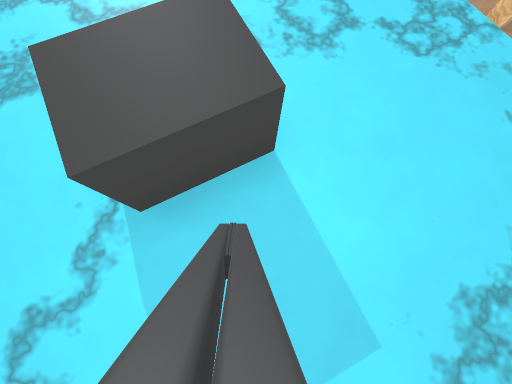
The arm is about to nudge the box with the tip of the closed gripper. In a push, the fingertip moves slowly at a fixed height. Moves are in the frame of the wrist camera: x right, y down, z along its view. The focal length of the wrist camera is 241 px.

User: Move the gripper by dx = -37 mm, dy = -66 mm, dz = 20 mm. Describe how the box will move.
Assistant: It slides along with almost no turn.

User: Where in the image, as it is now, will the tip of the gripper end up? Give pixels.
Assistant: (171, 111)

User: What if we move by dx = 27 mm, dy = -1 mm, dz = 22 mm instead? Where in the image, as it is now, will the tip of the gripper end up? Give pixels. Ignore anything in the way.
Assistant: (282, 225)

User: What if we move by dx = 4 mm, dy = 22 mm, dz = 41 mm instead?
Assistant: (245, 255)
